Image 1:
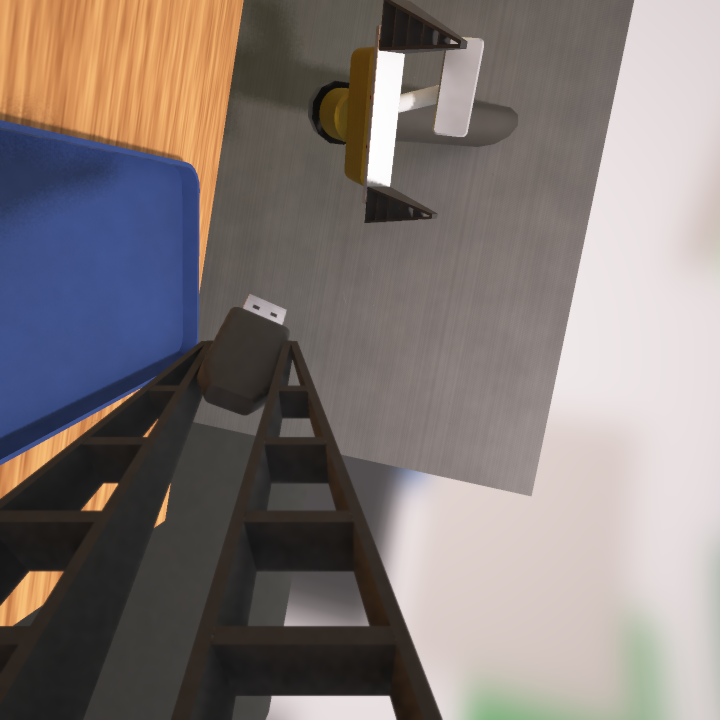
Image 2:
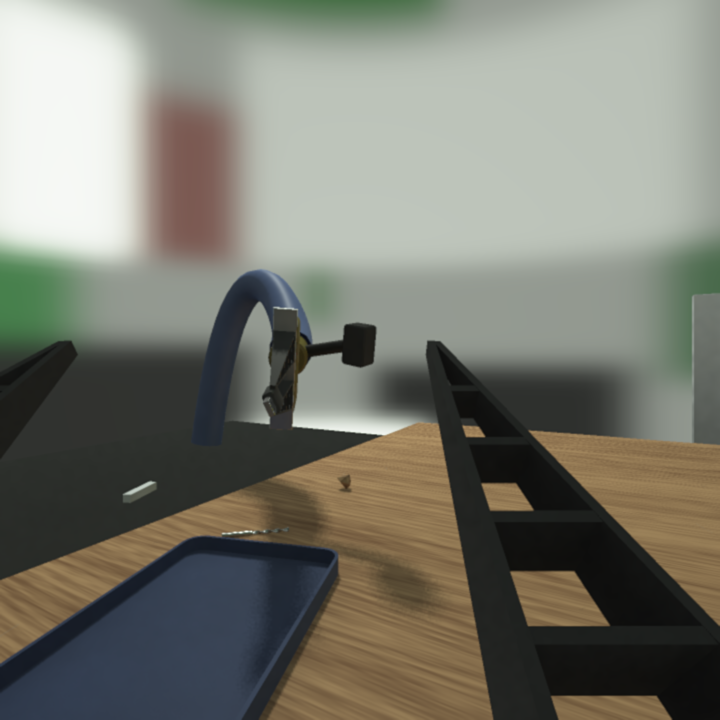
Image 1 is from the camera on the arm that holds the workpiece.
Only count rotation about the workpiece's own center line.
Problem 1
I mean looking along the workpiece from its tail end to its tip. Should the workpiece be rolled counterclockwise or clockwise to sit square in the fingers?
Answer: Counterclockwise
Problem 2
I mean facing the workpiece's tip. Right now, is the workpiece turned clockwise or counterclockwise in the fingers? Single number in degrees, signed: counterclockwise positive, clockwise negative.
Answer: 27
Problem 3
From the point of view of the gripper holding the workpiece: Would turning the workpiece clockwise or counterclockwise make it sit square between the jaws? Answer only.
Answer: Counterclockwise
